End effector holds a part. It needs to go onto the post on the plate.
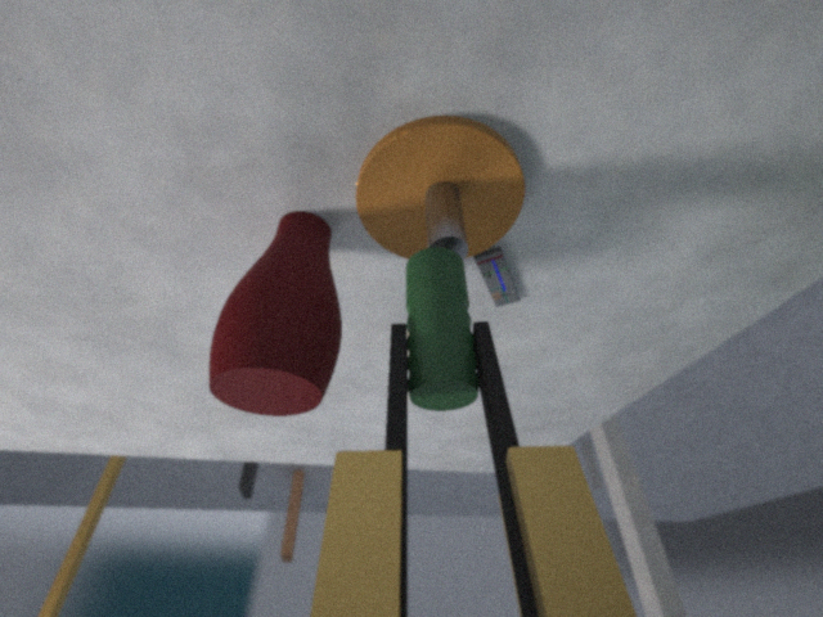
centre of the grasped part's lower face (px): (434, 268)
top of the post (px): (448, 251)
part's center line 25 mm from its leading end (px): (438, 315)
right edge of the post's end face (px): (468, 249)
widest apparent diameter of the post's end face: 40 px
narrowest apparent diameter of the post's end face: 29 px
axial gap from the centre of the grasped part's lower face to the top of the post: 8.6 mm
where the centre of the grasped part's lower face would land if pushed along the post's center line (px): (433, 253)
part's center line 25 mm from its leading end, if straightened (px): (438, 315)
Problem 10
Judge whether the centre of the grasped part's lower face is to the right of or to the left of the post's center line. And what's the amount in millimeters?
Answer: left, 6.2 mm
